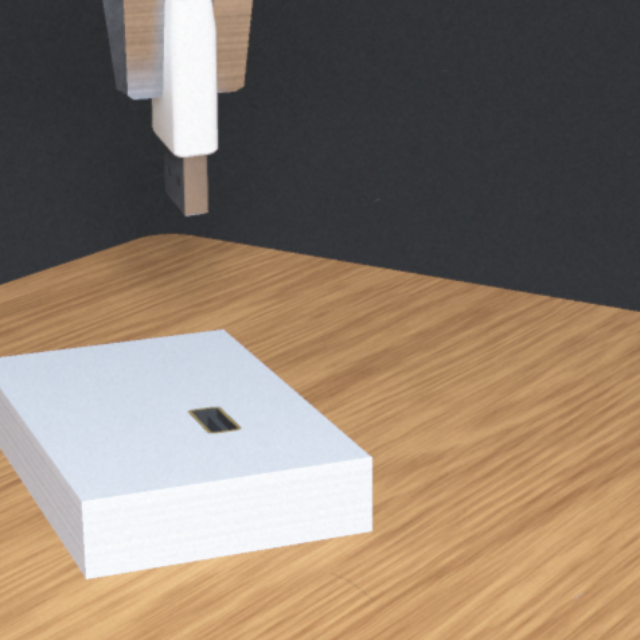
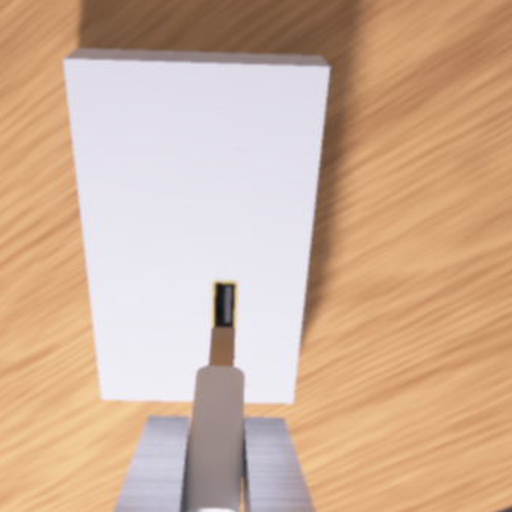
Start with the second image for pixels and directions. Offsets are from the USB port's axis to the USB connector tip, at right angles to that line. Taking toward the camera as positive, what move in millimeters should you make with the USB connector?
-11 mm

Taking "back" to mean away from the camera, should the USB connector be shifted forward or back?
back

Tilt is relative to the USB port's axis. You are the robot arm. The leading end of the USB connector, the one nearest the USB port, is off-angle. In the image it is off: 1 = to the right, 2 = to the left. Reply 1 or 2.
1

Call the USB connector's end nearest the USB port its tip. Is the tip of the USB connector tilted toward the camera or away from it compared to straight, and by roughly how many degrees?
Toward the camera, 9°

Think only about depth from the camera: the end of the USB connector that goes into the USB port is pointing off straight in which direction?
Toward the camera

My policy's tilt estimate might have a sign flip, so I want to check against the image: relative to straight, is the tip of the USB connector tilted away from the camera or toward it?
The tip is tilted toward the camera.
